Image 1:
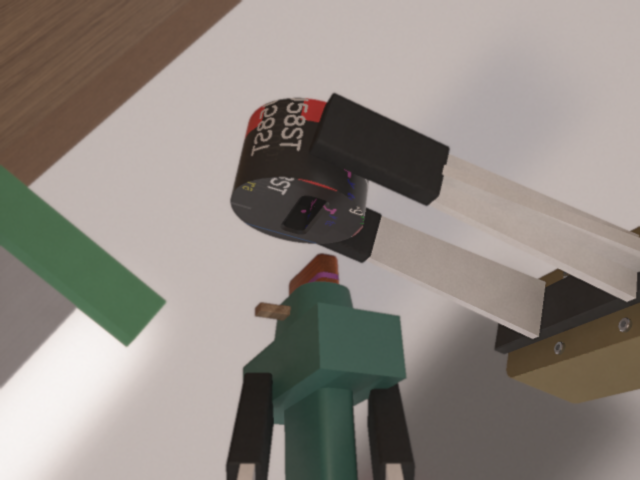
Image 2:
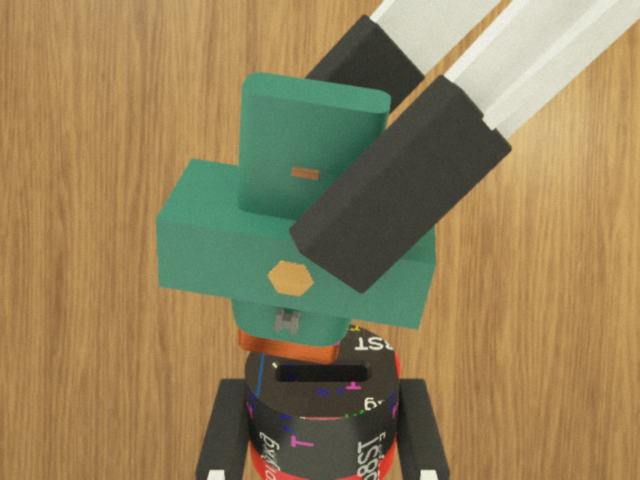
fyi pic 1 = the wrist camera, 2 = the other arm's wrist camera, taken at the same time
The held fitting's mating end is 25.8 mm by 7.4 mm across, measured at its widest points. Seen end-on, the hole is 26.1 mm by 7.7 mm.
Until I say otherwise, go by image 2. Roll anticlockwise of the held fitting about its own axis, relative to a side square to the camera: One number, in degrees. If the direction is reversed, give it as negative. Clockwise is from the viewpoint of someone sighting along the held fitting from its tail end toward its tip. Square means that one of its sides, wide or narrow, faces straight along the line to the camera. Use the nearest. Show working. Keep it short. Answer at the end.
Across its tip, its midline runs from [241, 339] to [334, 355]
Square to the camera, that would run from [240, 342] to [334, 352]
So it's rolled about 5° clockwise
Answer: -5
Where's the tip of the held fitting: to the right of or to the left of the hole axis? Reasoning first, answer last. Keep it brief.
Tip at [288, 347], hole at [321, 370]
Gap along the axis ≈ 13.9 mm
Pushed straight in, it lands at [289, 389]
Its miss has a component of 32.3 px to the left
Scale that way ≈ 3.66 px/mm
Offset = 32.3 / 3.66 = 8.8 mm
Answer: Left
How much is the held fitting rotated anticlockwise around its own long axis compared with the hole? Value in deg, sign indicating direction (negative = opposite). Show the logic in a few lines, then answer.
Across its tip, its midline runs from [241, 339] to [334, 355]
Matched to the hole, that would run from [240, 343] to [335, 351]
So it's rolled about 7° clockwise
Answer: -7
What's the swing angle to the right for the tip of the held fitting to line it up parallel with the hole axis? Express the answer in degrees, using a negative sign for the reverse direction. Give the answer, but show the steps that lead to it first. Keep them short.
Tip at [288, 347]
50 mm back along its center line: [306, 183]
If it were straight, that would be at [282, 166]
The difference has a component of 24.2 px to the right
At about 4.57 px/mm, that's 24.2 / 4.57 = 5.3 mm
Its tail end leans asin(5.3 / 50) = 6° that way, so its tip points to the left
Answer: 6
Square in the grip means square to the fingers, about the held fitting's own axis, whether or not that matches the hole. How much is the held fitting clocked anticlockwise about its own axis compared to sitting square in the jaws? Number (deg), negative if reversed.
-26
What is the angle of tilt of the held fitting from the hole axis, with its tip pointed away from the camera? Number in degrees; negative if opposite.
9
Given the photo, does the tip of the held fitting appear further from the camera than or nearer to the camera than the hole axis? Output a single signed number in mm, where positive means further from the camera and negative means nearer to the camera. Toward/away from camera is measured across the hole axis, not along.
-7.8
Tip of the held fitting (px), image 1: [312, 270]
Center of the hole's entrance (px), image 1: [303, 216]
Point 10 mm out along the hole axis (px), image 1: [298, 243]
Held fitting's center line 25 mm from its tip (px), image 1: [314, 342]
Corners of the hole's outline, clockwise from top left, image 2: [275, 361], [367, 361], [368, 379], [273, 379]
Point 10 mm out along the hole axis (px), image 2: [321, 341]
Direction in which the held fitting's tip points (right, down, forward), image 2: [-0.11, 0.81, 0.58]
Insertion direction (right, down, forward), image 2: [0.00, 0.89, 0.45]
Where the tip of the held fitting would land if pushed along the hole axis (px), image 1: [318, 232]
